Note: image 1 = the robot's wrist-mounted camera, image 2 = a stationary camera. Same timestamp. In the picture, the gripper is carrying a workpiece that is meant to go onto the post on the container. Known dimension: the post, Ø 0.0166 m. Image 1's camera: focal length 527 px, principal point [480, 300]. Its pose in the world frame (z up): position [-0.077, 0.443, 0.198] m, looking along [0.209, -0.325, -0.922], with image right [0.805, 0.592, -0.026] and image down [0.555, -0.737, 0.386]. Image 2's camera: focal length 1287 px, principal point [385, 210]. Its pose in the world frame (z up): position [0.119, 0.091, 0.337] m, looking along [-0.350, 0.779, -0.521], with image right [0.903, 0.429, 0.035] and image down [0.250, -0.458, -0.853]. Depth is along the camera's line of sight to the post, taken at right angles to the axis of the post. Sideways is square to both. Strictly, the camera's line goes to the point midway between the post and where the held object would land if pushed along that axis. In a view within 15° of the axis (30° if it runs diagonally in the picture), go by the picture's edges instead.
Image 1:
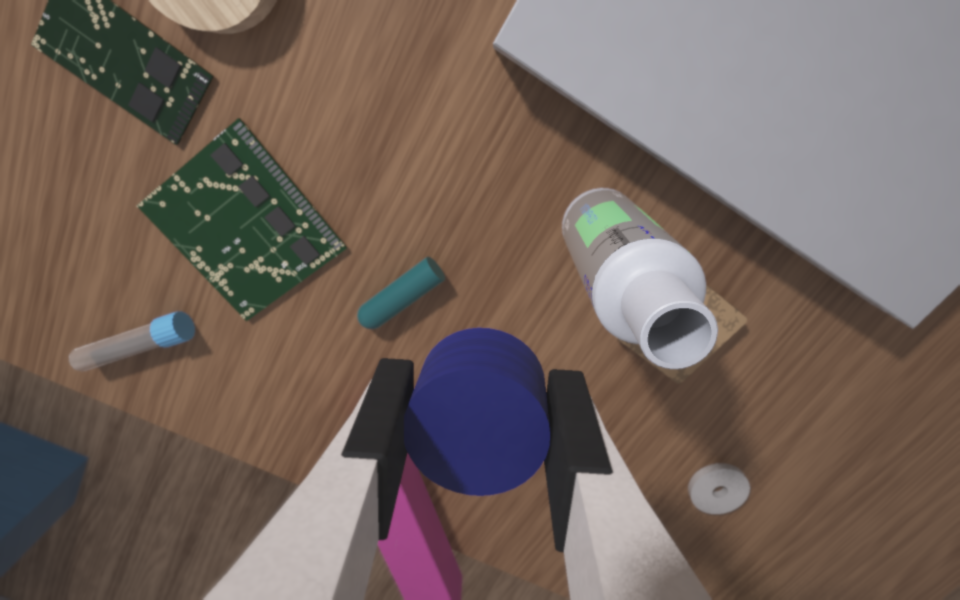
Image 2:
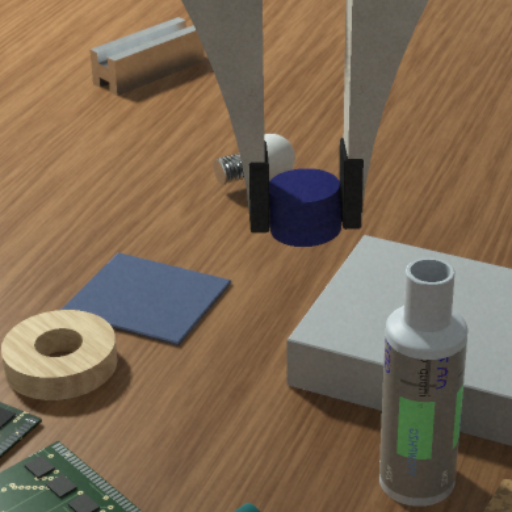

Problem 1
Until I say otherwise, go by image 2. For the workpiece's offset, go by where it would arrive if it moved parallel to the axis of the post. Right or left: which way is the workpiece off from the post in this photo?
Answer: It's off to the left.
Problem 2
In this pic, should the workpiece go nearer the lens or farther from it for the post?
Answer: Farther
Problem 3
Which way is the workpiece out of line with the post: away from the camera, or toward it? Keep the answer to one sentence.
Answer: It is out of line toward the camera.
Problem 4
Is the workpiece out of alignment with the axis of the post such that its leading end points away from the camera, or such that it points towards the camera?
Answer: towards
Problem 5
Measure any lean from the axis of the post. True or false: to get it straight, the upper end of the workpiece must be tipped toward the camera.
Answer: True
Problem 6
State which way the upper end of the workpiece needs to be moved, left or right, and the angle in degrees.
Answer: Right, 3 degrees
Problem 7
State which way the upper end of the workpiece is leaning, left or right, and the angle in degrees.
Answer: Left, 3 degrees
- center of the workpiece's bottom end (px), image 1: [482, 384]
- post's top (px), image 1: [679, 336]
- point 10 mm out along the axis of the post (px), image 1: [695, 359]
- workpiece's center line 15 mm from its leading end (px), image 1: [476, 431]
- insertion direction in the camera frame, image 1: [0.03, -0.39, 0.92]
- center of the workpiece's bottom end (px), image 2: [306, 229]
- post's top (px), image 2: [430, 270]
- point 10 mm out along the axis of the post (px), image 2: [431, 245]
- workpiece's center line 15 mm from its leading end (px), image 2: [303, 188]
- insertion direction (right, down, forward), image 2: [-0.03, 0.85, 0.52]
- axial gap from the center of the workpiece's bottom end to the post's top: 20.3 mm
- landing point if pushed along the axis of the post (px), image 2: [305, 281]
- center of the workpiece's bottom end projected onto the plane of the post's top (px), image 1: [484, 335]
